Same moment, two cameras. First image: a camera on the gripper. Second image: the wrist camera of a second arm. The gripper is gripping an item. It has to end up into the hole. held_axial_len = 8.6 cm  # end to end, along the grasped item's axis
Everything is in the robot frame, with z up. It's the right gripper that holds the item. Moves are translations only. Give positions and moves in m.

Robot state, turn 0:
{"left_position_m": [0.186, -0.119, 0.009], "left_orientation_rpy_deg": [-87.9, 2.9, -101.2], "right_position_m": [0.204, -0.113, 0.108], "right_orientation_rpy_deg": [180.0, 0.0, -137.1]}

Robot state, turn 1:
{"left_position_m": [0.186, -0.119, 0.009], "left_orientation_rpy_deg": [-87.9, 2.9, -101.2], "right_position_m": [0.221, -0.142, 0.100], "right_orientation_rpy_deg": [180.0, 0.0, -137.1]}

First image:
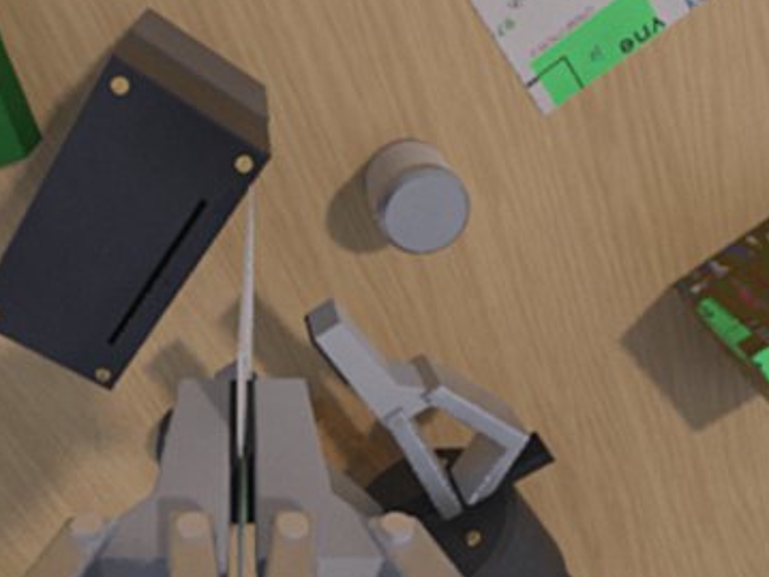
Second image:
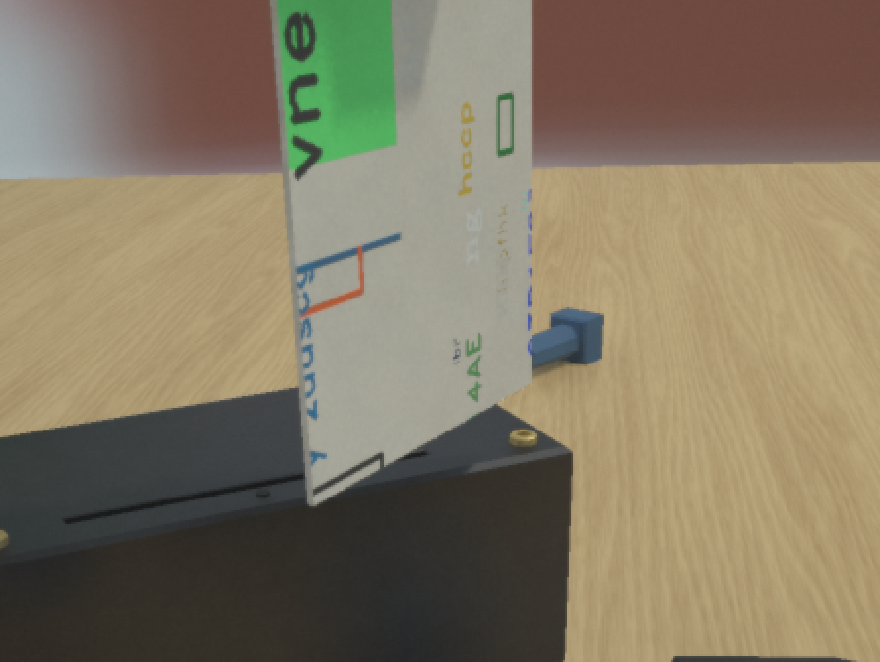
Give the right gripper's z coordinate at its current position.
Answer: 0.100 m
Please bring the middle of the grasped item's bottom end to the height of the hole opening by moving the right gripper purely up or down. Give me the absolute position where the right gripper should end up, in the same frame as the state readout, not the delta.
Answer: [0.221, -0.142, 0.089]
